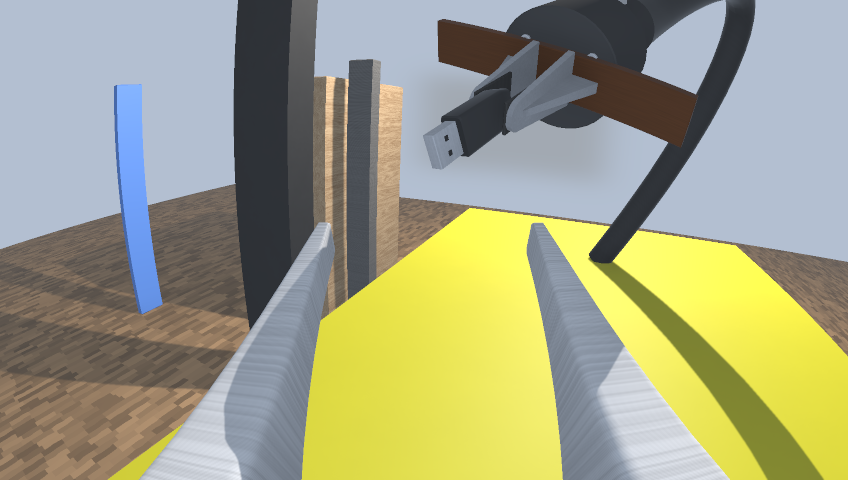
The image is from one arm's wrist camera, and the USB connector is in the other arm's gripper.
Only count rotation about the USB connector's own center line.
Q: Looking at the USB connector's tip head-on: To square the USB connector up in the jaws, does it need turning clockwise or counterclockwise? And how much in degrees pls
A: clockwise, 17.6°
